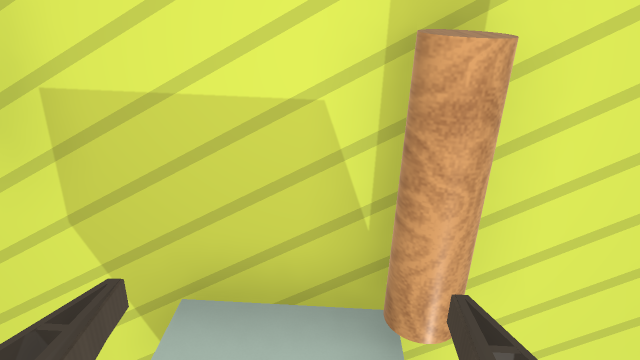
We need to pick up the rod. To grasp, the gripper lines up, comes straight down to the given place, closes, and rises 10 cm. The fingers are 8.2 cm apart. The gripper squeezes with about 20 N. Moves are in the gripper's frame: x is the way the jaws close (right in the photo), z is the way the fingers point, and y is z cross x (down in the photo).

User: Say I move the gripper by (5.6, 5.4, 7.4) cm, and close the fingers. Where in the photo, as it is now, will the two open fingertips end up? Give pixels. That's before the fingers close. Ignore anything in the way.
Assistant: (337, 291) and (516, 299)

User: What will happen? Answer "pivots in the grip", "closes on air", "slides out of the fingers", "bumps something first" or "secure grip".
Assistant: secure grip

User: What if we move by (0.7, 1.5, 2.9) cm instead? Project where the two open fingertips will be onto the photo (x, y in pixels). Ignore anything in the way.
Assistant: (193, 275) and (442, 287)

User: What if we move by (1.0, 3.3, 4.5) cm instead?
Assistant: (219, 289) and (435, 299)

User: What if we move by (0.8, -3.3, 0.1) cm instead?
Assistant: (142, 174) and (506, 189)

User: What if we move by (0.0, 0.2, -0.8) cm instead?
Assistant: (113, 319) and (455, 335)

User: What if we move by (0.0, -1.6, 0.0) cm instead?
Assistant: (116, 238) and (458, 253)

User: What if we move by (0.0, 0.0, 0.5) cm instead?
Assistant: (134, 282) and (444, 296)
